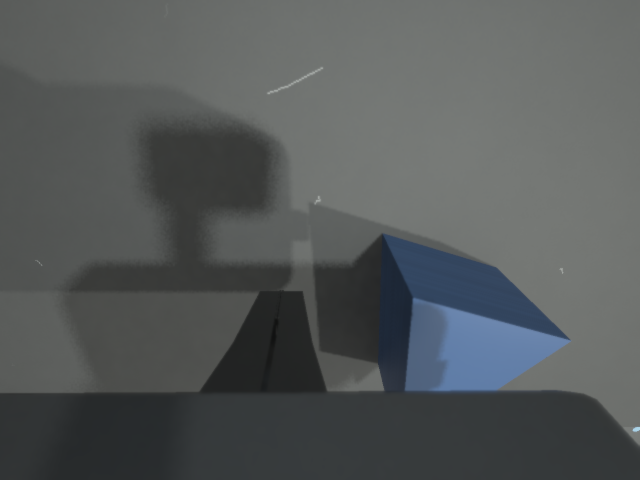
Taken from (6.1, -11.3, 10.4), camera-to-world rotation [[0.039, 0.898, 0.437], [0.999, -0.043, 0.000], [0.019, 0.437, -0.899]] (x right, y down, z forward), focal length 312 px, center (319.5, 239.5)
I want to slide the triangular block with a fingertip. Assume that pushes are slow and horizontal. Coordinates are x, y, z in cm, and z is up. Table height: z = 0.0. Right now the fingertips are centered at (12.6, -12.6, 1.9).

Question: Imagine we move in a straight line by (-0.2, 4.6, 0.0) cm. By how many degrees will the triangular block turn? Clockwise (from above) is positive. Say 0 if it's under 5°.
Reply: 28

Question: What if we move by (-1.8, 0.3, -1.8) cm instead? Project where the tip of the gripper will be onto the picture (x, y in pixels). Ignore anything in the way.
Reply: (289, 230)

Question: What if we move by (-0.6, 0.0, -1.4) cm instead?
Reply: (284, 267)
